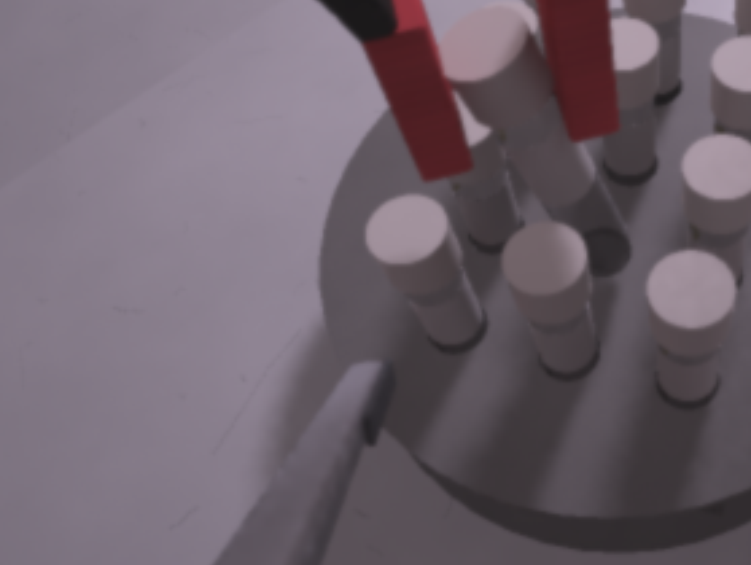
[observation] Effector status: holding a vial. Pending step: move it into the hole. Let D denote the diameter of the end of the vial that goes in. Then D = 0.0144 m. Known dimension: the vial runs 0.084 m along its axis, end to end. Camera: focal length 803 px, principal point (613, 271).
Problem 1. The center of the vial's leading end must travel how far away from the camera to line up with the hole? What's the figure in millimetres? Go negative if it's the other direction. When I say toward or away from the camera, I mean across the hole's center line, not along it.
7.4
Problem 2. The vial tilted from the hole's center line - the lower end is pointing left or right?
right
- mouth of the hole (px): (602, 251)
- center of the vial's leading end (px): (617, 267)
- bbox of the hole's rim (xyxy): [572, 227, 631, 277]
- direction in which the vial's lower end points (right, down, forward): [0.29, 0.47, 0.84]
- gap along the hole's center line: 3.2 mm
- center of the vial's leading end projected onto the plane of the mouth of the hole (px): (618, 273)
